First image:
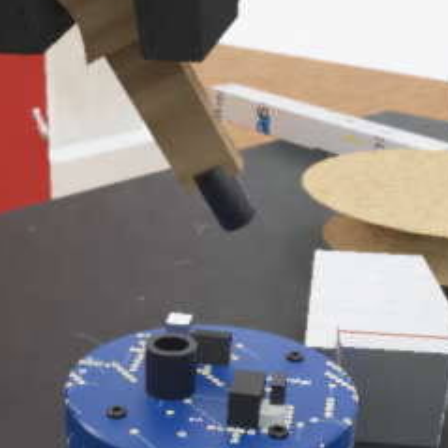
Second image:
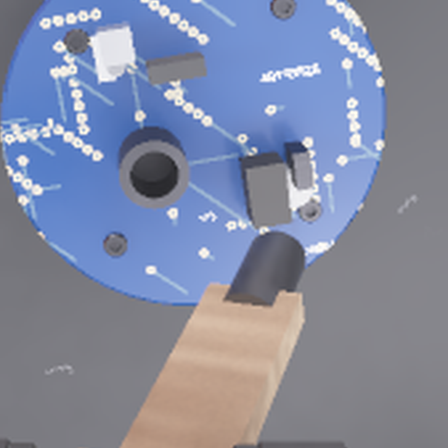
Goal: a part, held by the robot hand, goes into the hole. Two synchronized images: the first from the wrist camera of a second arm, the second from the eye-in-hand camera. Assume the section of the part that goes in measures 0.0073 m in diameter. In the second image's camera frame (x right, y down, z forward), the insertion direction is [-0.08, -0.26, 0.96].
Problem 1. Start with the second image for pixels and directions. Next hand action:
Tilt the part's rear end 30° to the right and 10° toward the viewer, pivoting on its leading end. Shift the part 12.4 mm to the left and 7.0 mm toward the viewer. Then push it straight in.
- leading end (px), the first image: [239, 219]
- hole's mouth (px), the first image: [171, 344]
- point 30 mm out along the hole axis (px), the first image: [174, 205]
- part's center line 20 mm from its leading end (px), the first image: [188, 130]
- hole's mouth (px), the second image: [154, 175]
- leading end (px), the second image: [279, 253]
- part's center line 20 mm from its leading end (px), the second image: [228, 361]
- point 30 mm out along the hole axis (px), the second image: [167, 239]
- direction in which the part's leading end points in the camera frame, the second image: [0.35, -0.52, 0.77]
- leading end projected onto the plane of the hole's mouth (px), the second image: [244, 187]
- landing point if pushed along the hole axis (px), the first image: [231, 360]
